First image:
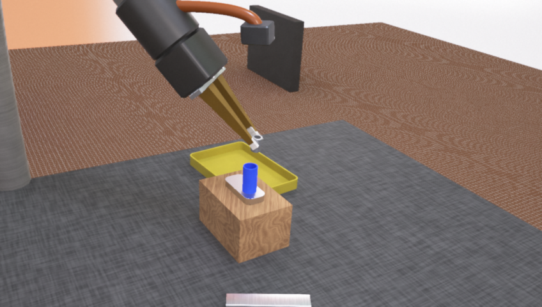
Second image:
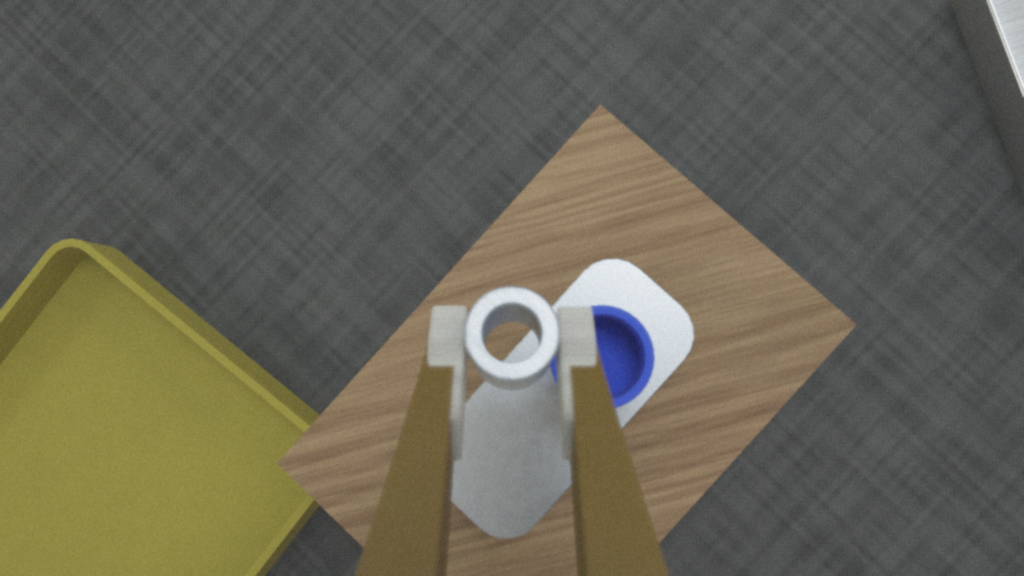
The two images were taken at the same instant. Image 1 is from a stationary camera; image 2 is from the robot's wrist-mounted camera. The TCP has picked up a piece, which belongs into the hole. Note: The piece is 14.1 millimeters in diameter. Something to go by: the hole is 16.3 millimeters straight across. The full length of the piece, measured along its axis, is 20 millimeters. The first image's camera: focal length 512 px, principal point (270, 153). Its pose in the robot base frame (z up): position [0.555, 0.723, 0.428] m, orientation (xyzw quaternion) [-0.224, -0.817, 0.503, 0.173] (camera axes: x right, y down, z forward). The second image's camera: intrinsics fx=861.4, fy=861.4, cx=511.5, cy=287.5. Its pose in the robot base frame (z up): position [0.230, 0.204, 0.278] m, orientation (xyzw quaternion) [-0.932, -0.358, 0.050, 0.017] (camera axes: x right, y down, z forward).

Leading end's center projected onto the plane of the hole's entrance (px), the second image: (519, 348)
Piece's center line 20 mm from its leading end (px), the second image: (511, 332)
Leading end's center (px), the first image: (255, 149)
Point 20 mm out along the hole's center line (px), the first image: (251, 152)
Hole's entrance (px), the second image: (601, 357)
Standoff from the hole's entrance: 0.0173 m

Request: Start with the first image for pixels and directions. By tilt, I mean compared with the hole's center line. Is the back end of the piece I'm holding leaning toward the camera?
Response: Yes.

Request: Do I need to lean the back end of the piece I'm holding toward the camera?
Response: No.
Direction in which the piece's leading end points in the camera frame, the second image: [0.00, 0.18, 0.98]

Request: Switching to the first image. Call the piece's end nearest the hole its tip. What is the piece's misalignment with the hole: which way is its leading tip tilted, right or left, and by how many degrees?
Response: Left, 5 degrees

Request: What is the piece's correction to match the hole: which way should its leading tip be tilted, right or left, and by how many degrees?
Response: Right, 5 degrees
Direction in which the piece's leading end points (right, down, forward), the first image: [-0.15, 0.84, 0.52]
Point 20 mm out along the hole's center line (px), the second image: (604, 358)
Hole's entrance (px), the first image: (250, 166)
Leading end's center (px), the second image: (511, 348)

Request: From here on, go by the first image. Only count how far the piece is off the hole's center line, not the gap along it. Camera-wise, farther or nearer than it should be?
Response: Farther
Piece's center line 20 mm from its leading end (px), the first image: (257, 137)
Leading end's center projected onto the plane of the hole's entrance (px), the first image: (254, 161)

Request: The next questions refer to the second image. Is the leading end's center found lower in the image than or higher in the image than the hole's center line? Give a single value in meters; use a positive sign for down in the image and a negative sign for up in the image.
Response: -0.0016

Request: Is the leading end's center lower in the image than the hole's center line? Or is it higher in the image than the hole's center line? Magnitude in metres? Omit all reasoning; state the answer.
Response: Higher, 0.0016 m
